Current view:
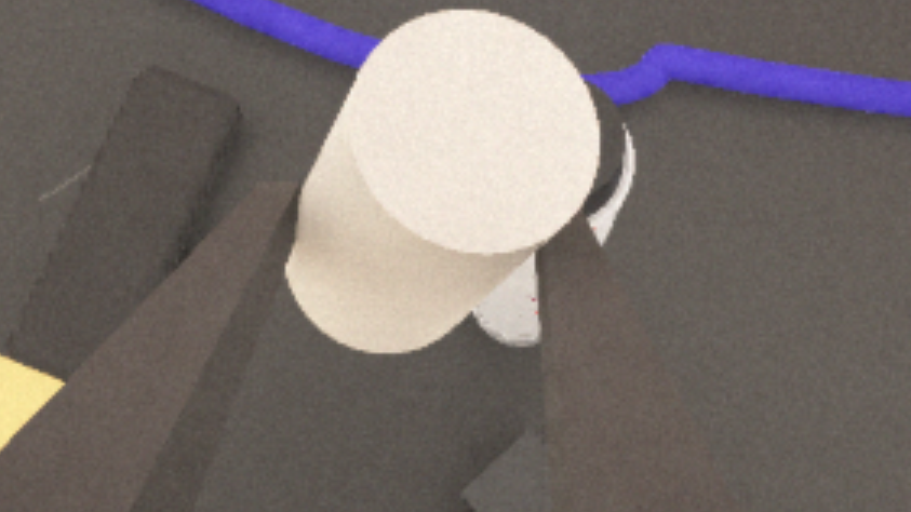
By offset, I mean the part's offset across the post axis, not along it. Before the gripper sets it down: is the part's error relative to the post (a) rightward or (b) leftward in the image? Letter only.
b

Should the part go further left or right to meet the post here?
right

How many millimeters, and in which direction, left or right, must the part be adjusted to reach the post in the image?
18.6 mm, right

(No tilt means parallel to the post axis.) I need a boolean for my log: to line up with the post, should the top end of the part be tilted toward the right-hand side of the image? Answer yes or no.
no

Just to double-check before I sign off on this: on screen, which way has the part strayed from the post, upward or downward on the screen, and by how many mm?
Downward, 14.5 mm

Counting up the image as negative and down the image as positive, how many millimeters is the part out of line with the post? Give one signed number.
+14.5 mm

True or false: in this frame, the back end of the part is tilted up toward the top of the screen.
True
